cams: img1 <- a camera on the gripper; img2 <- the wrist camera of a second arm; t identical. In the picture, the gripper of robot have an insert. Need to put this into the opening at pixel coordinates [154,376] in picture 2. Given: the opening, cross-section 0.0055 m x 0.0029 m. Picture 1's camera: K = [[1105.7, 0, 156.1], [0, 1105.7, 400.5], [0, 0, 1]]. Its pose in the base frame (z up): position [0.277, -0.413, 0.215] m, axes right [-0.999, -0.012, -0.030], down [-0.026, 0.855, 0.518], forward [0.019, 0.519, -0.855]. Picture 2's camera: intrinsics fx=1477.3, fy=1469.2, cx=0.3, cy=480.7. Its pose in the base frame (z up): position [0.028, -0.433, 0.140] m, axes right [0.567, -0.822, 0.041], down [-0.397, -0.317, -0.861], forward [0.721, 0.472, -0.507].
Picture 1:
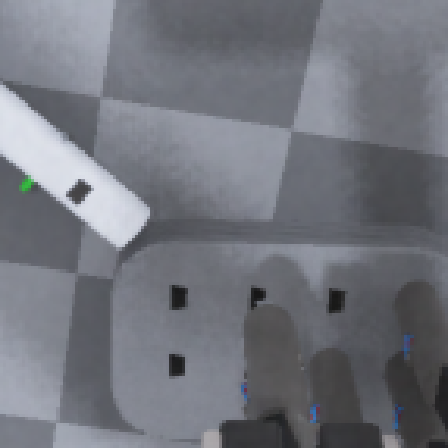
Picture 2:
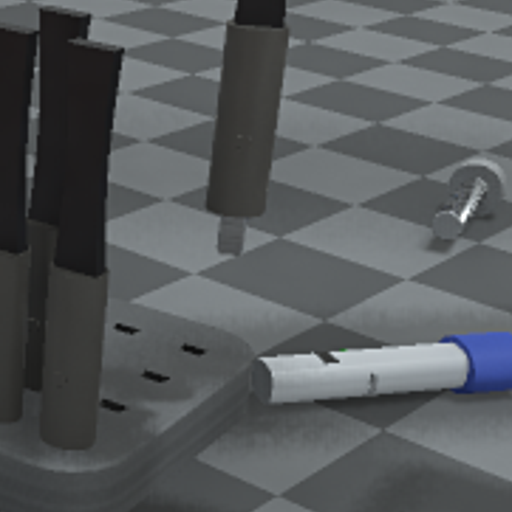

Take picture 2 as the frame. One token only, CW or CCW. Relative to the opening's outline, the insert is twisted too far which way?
CCW

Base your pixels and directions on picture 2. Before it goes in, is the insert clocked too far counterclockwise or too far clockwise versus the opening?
counterclockwise

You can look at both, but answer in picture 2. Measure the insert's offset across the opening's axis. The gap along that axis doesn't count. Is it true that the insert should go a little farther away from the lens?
Yes

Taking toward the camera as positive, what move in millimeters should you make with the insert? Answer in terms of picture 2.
-4.9 mm
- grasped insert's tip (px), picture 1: (267, 309)
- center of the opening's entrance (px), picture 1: (257, 299)
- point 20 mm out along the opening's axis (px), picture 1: (262, 346)
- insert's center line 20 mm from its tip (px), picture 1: (274, 365)
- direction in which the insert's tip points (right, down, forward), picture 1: [0.03, -0.52, 0.85]
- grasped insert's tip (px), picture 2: (229, 252)
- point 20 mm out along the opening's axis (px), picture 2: (164, 282)
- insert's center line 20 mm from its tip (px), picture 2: (243, 145)
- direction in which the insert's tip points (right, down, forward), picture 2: [-0.04, 0.86, 0.51]
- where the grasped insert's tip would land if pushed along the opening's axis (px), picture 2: (211, 394)
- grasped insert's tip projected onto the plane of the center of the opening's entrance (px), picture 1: (259, 243)
